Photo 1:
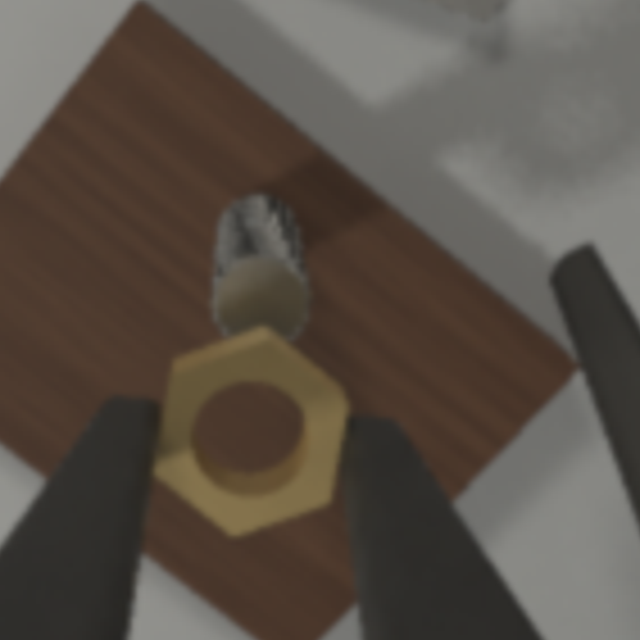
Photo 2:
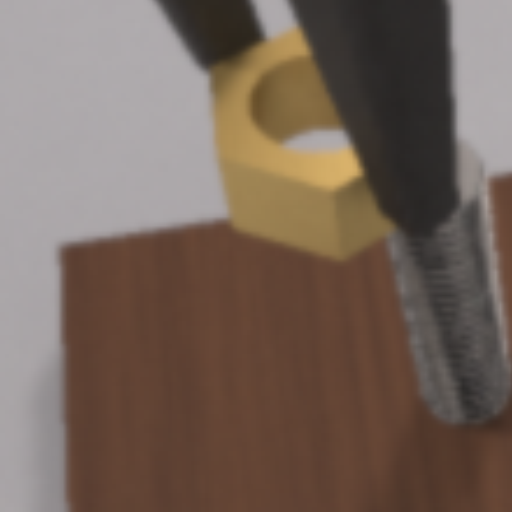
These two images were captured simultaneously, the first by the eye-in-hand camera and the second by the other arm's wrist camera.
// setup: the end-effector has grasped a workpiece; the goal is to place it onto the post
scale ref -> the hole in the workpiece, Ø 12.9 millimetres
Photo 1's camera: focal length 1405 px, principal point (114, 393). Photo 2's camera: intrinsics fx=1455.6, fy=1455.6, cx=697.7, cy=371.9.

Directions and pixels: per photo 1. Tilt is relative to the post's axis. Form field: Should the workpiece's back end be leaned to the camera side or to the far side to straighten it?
The back end should be leaned 6° to the far side.

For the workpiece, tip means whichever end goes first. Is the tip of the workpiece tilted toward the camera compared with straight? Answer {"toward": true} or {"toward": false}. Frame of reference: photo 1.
{"toward": false}

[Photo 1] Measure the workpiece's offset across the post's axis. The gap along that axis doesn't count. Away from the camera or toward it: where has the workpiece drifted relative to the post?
Away from it

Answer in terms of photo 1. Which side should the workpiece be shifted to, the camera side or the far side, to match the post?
The camera side, 11.3 mm.

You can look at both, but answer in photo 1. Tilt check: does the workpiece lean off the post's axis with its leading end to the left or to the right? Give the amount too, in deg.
1° left

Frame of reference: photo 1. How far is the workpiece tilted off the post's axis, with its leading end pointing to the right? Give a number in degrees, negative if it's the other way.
-1
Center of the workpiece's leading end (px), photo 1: (248, 419)
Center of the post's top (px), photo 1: (261, 303)
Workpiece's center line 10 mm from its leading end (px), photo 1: (250, 439)
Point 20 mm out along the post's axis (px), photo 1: (264, 347)
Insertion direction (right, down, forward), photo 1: [0.09, -0.29, 0.95]
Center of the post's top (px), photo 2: (429, 172)
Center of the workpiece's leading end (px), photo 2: (329, 176)
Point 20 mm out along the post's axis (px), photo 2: (406, 40)
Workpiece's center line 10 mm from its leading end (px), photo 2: (319, 103)
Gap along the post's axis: 9.3 mm
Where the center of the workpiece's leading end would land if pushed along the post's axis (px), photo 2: (344, 232)
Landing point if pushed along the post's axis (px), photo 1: (248, 395)

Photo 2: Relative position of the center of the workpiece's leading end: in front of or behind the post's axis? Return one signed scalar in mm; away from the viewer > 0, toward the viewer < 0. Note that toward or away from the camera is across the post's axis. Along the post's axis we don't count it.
-5.8
